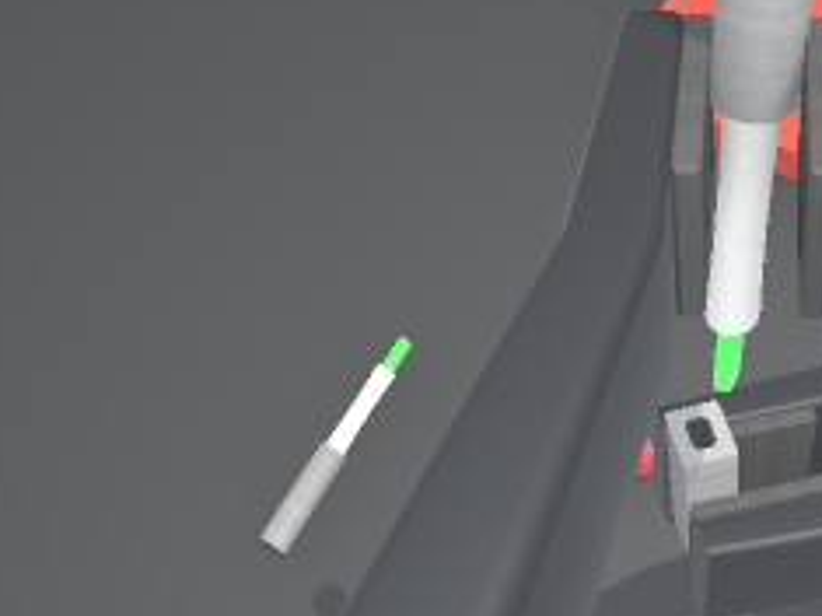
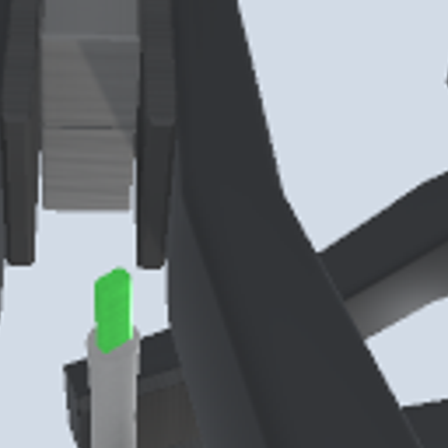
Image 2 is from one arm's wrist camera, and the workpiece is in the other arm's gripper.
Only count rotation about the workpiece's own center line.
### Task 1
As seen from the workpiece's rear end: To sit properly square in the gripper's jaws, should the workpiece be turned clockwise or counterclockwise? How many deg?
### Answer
Counterclockwise, 18°

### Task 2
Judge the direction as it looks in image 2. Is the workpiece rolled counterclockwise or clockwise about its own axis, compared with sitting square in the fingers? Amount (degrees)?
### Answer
Counterclockwise, 18°

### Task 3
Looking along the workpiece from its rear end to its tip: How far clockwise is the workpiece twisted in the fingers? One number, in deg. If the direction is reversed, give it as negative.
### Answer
+18

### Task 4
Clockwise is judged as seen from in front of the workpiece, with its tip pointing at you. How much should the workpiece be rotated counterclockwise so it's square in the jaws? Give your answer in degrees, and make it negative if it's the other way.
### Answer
-18
